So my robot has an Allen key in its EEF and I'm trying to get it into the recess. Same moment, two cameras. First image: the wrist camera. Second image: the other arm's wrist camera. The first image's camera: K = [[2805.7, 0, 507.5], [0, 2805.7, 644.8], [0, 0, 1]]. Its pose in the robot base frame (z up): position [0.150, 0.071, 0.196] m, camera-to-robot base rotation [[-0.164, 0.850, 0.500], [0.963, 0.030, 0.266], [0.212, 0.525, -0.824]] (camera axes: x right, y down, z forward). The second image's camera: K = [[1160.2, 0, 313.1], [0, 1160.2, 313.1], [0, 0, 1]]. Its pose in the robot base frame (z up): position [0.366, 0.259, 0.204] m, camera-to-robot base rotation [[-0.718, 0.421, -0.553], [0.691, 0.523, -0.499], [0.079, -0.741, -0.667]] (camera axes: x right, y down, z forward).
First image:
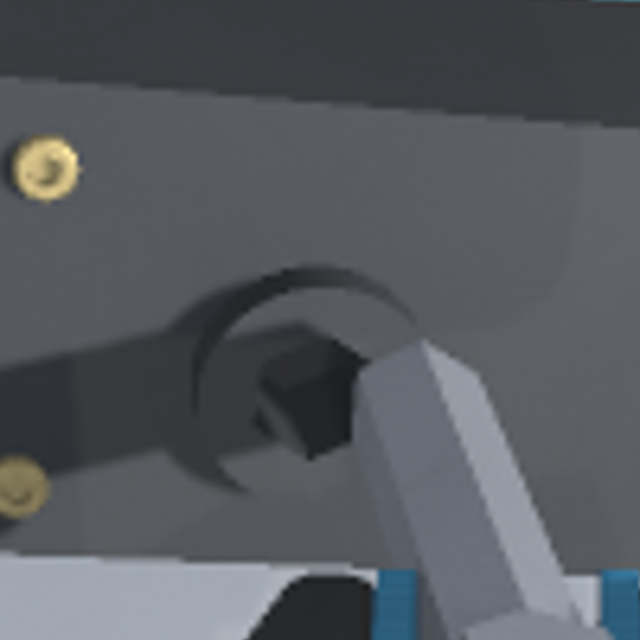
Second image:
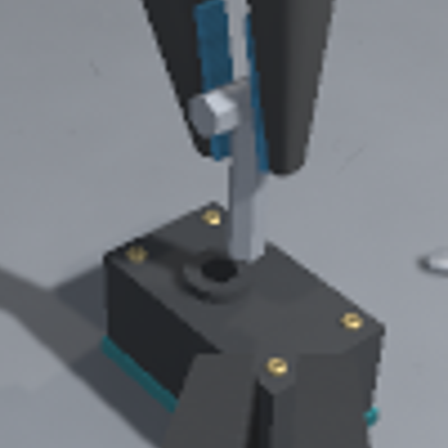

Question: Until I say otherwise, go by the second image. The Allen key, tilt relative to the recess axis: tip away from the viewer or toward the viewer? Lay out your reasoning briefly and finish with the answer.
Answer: If it were straight, the Allen key would be seen about 51° from end-on
It's seen about 53° from end-on
Its rear end leans 53 - 51 = 2° away from the viewer, so its tip points toward the viewer
Answer: Toward

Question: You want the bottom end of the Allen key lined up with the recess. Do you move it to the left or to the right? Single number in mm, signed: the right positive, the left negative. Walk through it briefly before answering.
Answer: Tip at (245, 251), recess at (219, 270)
Gap along the axis ≈ 6.6 mm
Pushed straight in, it lands at (244, 274)
Its miss has a component of 25.2 px to the right
Scale that way ≈ 4.41 px/mm
Offset = 25.2 / 4.41 = 5.7 mm
Answer: -5.7

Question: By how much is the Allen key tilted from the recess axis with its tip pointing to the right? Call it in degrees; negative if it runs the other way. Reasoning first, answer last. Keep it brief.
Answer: Tip at (245, 251)
30 mm back along its center line: (251, 135)
If it were straight, that would be at (251, 139)
The difference has a component of 0.1 px to the right
At about 4.85 px/mm, that's 0.1 / 4.85 = 0.0 mm
Its rear end leans asin(0.0 / 30) = 0° that way
Answer: 0
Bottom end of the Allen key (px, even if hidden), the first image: (413, 400)
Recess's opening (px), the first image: (317, 398)
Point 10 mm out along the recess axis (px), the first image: (342, 470)
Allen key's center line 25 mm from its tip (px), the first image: (483, 590)
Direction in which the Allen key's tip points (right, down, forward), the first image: [-0.19, -0.50, 0.85]
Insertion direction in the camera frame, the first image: [-0.21, -0.53, 0.82]
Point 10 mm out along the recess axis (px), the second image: (220, 235)
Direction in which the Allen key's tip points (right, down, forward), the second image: [-0.08, 0.77, 0.64]
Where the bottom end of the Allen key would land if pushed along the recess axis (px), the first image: (394, 355)

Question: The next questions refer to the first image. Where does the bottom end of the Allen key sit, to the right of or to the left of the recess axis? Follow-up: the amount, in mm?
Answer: Right, 5.7 mm
